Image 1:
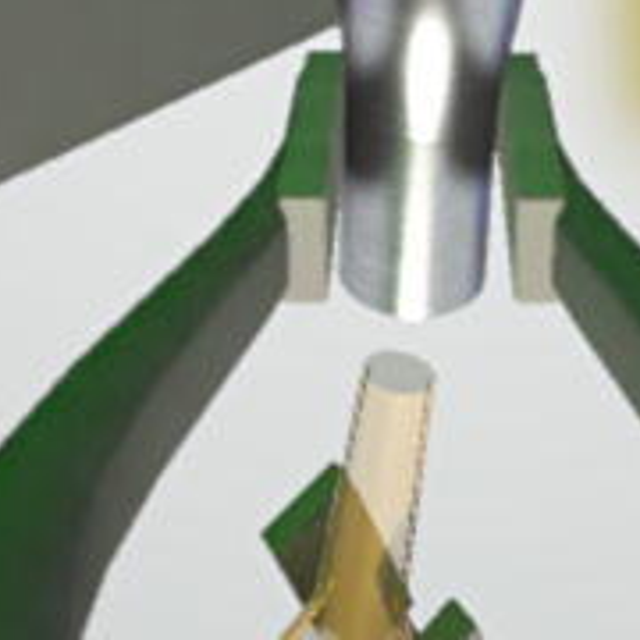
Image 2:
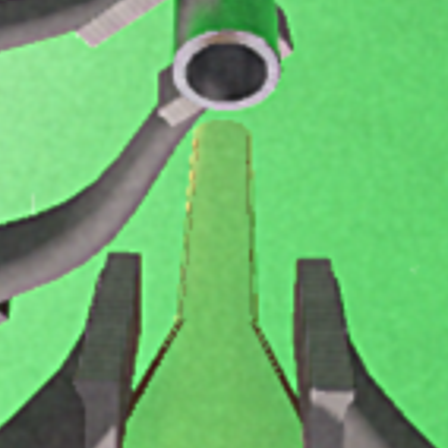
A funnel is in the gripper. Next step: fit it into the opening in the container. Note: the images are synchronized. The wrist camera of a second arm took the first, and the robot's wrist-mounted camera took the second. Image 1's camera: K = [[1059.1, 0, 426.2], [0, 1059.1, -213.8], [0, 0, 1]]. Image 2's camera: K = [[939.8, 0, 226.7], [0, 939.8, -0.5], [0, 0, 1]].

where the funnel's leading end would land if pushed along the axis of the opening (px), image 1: x=404, y=279
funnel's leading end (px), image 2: x=222, y=136
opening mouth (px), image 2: x=226, y=73
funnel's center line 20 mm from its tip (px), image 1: x=377, y=500
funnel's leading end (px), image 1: x=398, y=371
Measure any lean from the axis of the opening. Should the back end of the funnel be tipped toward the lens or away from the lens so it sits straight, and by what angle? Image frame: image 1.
Away from the lens, 8°
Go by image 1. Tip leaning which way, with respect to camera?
Away from the camera.
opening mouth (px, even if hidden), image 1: x=411, y=271
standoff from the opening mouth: 15.3 mm
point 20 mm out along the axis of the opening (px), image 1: x=403, y=390
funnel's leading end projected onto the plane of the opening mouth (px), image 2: x=221, y=80
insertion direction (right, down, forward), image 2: [-0.02, -0.63, 0.77]
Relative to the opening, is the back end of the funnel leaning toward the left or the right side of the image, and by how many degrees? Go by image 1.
Toward the left side, 6 degrees
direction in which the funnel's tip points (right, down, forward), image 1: [0.16, -0.99, -0.03]
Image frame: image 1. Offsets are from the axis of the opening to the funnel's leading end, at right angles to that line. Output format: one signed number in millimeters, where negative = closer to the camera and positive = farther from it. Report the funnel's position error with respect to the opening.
-2.0
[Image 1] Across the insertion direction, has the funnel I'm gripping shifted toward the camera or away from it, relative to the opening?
It has shifted toward the camera.
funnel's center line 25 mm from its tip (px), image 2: x=219, y=257
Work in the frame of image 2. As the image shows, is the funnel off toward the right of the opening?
No
